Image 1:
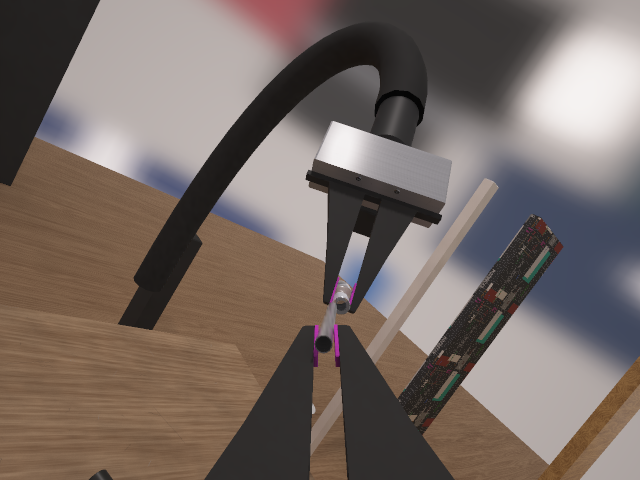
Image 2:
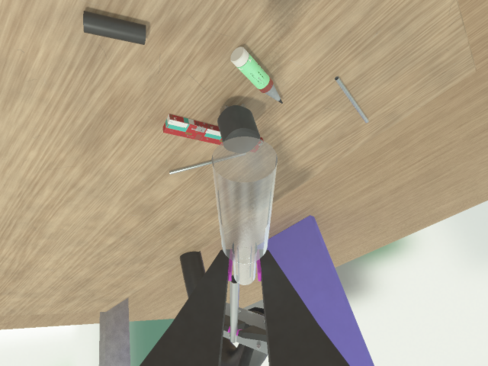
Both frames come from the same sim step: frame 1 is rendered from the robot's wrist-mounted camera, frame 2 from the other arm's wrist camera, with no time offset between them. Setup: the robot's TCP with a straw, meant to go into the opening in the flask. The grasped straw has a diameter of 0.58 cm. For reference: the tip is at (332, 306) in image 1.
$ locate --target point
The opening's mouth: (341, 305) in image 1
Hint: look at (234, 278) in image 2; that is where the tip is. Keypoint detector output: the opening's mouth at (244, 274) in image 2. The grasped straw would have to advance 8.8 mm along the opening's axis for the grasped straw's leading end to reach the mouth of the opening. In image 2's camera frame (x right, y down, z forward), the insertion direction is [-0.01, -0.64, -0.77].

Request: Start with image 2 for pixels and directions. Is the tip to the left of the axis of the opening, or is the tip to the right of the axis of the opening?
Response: Left
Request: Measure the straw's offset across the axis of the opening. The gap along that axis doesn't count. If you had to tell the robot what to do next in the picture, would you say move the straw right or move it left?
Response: I'd say move it right.
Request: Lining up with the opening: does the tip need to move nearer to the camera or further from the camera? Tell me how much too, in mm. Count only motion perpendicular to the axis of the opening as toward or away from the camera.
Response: 1.7 mm nearer
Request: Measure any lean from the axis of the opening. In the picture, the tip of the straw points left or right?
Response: right
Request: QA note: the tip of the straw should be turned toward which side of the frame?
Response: Left
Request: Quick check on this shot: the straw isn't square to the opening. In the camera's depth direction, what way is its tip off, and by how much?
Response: Away from the camera, 2°
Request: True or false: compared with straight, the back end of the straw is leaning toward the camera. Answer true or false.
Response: true
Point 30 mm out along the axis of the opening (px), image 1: (342, 312)
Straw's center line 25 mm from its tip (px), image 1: (331, 311)
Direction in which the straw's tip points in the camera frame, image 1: [0.07, 0.05, 1.00]
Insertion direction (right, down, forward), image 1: [0.04, 0.01, 1.00]
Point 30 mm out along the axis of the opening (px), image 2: (244, 294)
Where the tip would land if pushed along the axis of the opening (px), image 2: (234, 272)
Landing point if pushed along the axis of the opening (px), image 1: (332, 304)
